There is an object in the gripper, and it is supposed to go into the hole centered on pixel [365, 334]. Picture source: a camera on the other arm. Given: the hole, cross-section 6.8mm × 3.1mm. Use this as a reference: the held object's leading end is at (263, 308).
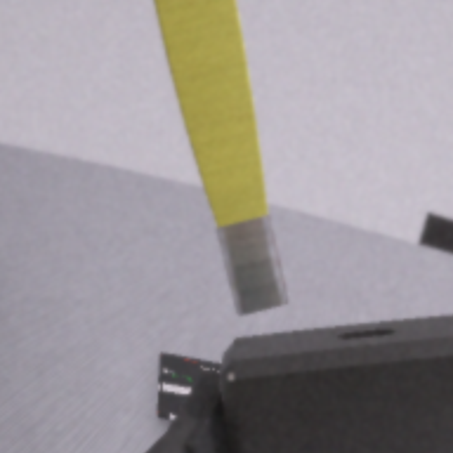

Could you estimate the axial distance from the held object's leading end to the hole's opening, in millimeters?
4.2

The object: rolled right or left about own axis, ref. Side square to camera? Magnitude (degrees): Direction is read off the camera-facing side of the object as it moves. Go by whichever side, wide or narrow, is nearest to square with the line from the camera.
3 deg right

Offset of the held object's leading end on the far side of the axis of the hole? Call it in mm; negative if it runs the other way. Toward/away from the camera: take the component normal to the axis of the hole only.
-0.2

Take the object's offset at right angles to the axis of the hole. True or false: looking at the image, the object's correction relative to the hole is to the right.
True

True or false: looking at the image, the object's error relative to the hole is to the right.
False

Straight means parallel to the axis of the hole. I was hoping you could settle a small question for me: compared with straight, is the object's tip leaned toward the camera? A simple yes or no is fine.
Yes

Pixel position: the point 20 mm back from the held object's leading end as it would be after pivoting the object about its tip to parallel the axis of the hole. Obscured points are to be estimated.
(246, 131)

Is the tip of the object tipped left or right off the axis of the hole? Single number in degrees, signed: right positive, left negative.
7

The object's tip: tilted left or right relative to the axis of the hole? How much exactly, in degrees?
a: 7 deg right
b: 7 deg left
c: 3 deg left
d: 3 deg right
a

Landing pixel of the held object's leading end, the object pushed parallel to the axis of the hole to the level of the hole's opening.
(267, 344)

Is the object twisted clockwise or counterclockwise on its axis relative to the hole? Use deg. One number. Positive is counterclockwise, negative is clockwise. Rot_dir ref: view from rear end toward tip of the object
6

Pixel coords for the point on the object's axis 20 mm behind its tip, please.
(223, 135)
